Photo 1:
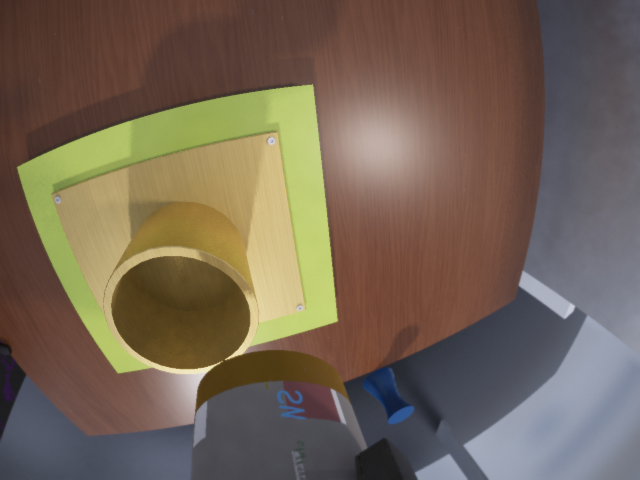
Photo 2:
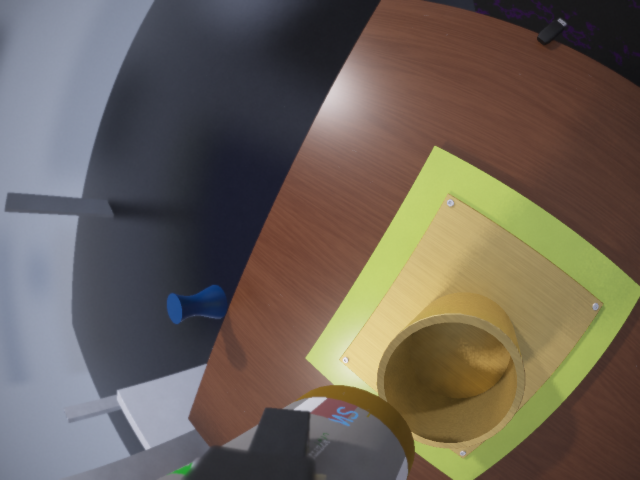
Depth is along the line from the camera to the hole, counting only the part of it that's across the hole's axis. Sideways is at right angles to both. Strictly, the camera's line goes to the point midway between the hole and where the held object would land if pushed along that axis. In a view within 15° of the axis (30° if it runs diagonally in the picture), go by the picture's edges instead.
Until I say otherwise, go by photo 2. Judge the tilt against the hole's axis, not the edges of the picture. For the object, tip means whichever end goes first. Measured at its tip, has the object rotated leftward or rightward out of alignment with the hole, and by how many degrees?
Leftward, 3°

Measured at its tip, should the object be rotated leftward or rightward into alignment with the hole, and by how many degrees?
Rightward, 3°

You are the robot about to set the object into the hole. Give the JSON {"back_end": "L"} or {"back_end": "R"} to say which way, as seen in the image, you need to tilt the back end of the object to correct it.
{"back_end": "L"}

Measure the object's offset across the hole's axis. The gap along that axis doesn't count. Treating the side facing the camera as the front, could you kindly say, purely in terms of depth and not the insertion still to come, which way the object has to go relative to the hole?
Toward the front

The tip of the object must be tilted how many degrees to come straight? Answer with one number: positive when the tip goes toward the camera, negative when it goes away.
+5°

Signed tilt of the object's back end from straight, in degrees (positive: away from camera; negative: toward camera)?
-5°

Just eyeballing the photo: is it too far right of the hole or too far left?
It's too far left.

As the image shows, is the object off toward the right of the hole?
No

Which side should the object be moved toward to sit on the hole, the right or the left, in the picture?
right
